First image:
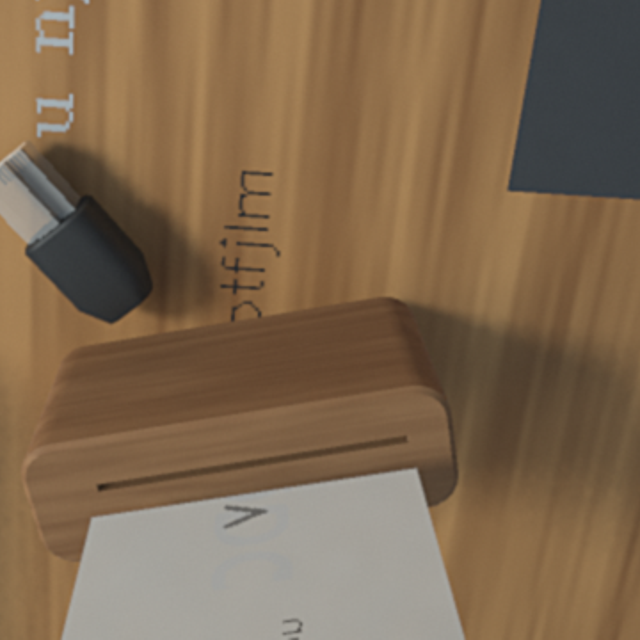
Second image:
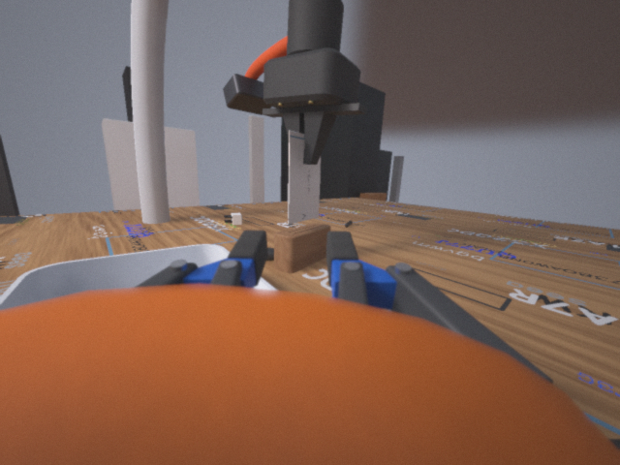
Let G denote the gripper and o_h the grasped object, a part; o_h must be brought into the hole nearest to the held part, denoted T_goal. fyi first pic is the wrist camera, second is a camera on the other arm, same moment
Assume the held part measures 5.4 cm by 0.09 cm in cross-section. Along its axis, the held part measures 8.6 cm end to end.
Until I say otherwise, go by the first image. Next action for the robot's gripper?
It's lined up and straight, so push it straight in.

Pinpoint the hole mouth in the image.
(251, 463)

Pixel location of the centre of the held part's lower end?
(252, 494)

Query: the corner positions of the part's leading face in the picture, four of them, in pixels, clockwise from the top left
(100, 515), (407, 469), (408, 473), (101, 520)

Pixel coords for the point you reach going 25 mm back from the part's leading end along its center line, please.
(253, 610)

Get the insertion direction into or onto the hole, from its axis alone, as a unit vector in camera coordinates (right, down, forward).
[-0.01, -0.34, 0.94]

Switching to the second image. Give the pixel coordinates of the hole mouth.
(304, 228)

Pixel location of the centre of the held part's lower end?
(304, 220)

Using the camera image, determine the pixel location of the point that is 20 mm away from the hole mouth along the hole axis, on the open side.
(304, 209)

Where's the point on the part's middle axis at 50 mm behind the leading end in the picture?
(305, 172)

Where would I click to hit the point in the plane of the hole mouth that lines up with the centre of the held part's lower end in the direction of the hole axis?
(304, 228)

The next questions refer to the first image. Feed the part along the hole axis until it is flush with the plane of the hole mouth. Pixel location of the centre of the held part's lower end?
(252, 464)
